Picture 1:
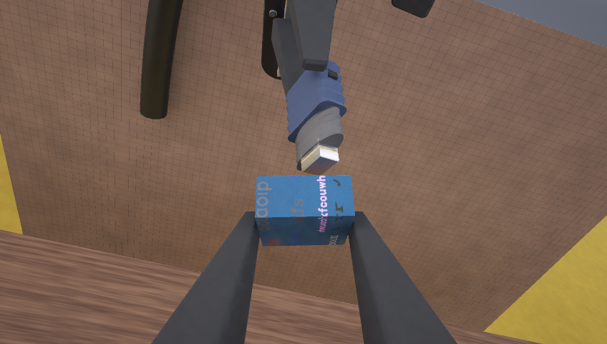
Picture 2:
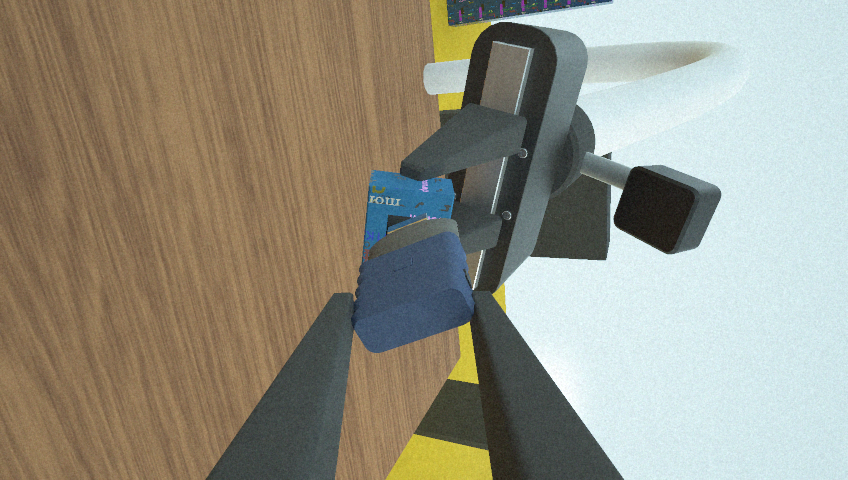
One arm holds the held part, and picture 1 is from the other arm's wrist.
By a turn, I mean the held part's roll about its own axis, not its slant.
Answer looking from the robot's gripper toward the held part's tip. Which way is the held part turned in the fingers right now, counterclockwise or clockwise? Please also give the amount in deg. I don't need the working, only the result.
counterclockwise, 23°

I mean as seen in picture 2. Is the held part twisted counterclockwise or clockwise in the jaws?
counterclockwise

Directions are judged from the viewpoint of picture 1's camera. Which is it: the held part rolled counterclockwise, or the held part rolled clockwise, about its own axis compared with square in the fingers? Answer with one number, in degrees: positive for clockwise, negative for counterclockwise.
23
